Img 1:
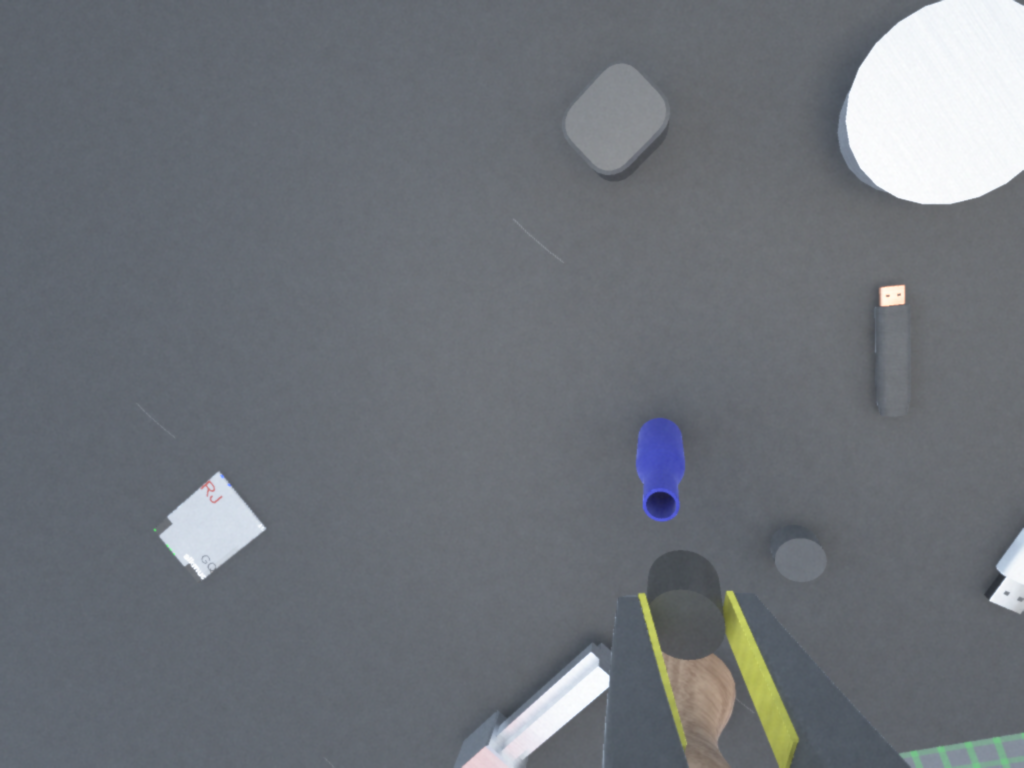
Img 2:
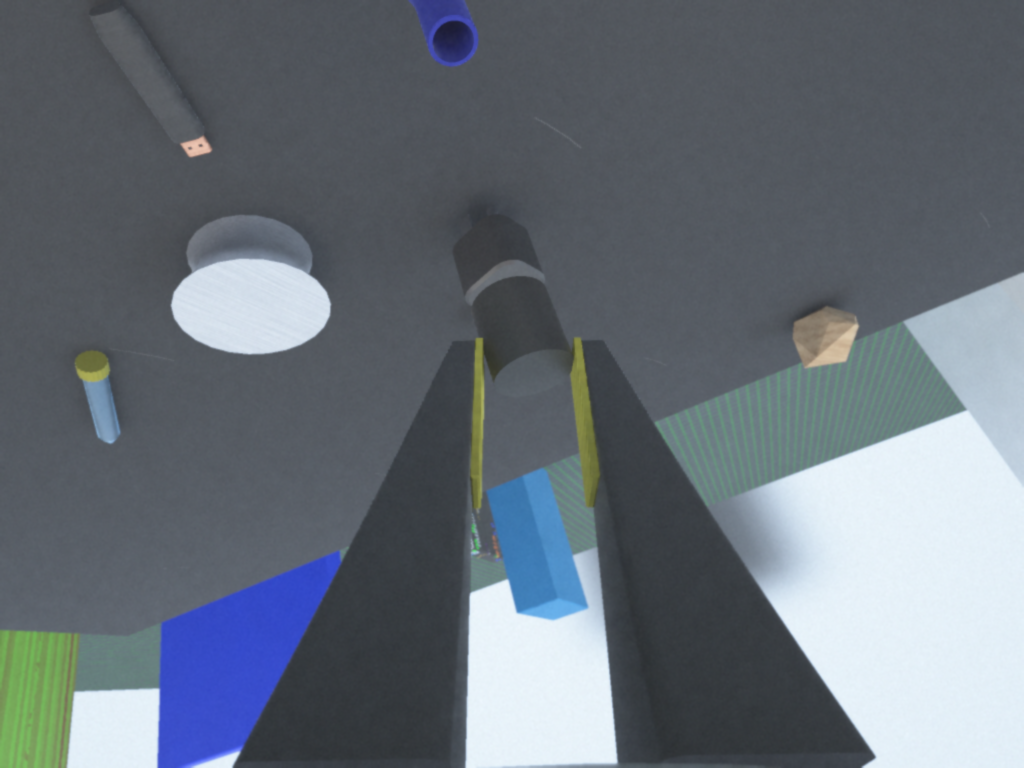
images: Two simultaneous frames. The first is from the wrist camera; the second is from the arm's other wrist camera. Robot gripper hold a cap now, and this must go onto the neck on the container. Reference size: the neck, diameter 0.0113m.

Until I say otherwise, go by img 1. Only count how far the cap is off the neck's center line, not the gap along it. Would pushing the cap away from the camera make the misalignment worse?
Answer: No

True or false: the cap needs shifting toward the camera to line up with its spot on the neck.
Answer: False

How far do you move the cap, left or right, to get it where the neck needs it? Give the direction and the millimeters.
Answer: 4.7 mm left

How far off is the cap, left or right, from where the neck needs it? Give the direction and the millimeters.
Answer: 4.7 mm right

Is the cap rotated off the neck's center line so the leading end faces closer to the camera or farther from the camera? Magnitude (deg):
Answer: 1.3° farther

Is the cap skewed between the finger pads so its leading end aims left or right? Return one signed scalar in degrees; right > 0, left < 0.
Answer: 15.5
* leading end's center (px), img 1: [683, 581]
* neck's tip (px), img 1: [661, 505]
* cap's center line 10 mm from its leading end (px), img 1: [683, 607]
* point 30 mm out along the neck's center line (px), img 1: [661, 551]
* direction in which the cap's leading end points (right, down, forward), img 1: [0.25, -0.21, 0.95]
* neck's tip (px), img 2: [453, 42]
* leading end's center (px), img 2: [508, 301]
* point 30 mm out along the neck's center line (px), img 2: [484, 127]
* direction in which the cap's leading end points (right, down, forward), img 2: [-0.28, -0.84, 0.47]
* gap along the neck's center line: 64.2 mm
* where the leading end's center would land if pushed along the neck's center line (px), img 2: [441, 93]
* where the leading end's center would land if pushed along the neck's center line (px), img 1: [674, 471]
